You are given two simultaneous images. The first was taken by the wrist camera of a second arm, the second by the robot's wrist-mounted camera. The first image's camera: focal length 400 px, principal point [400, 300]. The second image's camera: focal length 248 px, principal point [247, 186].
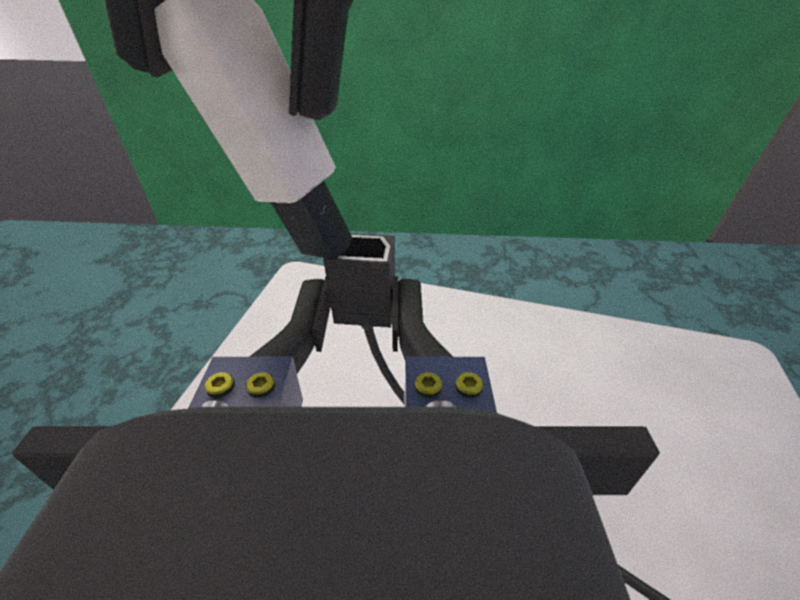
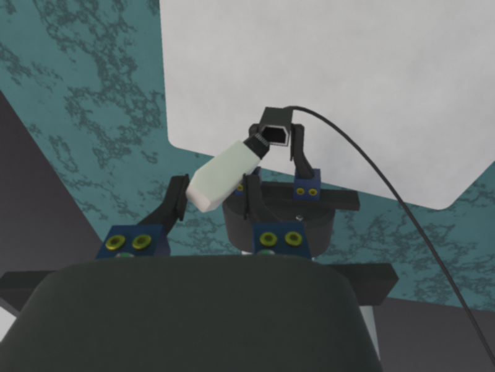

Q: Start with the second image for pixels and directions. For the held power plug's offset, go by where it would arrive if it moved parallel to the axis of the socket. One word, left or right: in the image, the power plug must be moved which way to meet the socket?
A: right
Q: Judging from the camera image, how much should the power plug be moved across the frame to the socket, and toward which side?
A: 5.9 mm toward the right
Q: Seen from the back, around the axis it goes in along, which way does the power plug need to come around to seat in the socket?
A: Counterclockwise
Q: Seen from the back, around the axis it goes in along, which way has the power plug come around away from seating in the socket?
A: Clockwise
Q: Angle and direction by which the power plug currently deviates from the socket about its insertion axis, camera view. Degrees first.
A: 30° clockwise
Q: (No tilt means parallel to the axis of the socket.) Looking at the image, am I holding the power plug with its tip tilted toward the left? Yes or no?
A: No
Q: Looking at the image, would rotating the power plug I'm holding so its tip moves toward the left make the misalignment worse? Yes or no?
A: No
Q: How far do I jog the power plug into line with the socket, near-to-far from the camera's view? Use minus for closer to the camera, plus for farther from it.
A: -5.8 mm
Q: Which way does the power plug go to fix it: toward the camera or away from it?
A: Toward the camera, 5.8 mm.
